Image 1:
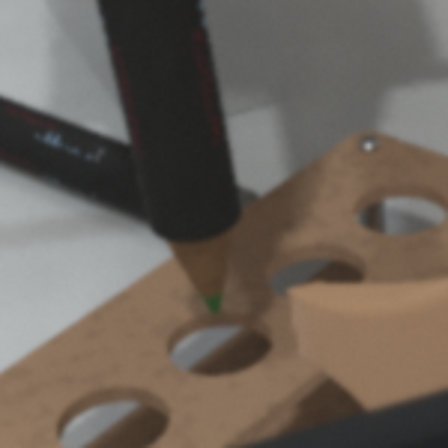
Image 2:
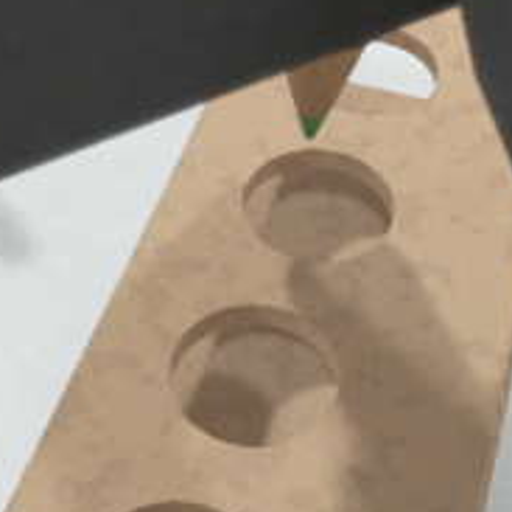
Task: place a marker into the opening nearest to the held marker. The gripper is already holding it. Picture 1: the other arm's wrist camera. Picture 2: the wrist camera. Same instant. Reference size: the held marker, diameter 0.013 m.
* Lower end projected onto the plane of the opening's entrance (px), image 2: [306, 187]
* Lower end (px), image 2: [309, 134]
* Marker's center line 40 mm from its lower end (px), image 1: [162, 60]
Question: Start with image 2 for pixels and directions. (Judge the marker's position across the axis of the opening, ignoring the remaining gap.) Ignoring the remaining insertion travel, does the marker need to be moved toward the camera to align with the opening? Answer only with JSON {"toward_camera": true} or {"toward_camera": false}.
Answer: {"toward_camera": true}
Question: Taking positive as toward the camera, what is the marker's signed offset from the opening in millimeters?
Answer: -2 mm
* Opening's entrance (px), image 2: [318, 203]
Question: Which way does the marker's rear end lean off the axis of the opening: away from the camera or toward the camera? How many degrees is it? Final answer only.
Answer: Away, 2°
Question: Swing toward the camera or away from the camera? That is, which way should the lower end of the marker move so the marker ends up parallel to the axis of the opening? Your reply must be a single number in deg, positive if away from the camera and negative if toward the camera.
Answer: 2
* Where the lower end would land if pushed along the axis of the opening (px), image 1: [221, 353]
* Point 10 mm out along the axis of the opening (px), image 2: [323, 133]
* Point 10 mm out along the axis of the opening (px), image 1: [212, 288]
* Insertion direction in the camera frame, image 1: [0.05, 0.76, 0.65]
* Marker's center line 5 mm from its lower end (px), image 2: [313, 97]
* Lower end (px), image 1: [215, 311]
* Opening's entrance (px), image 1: [220, 342]
